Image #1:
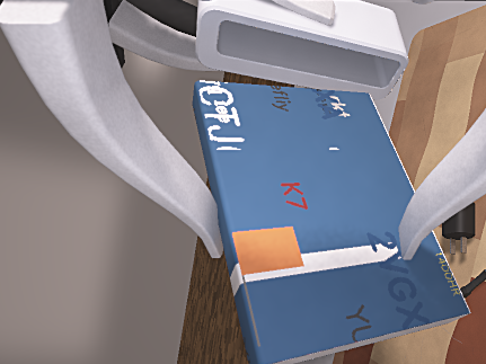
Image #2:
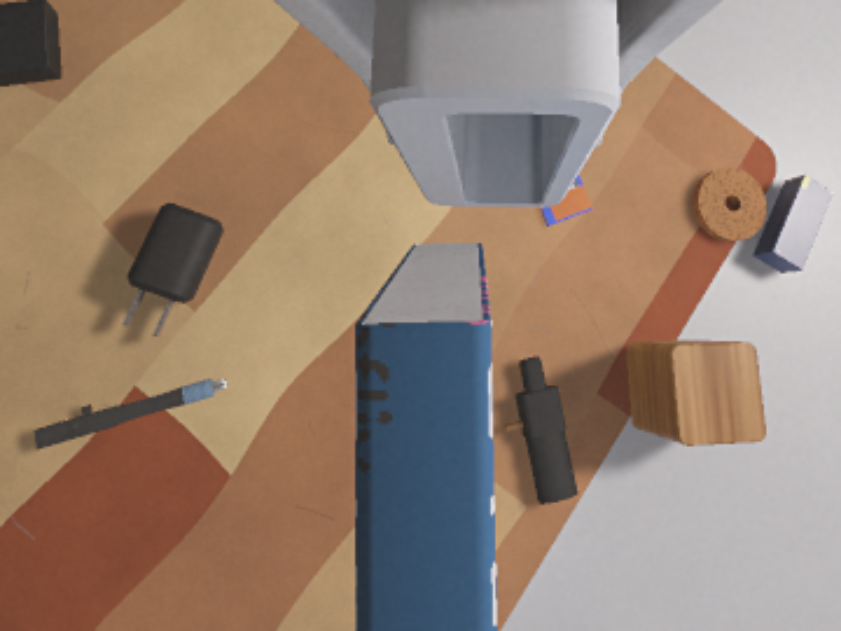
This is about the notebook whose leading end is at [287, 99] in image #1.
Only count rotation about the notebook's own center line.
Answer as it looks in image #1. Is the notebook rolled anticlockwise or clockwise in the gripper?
clockwise
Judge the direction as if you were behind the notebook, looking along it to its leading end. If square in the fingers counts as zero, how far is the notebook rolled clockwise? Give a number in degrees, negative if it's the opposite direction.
20
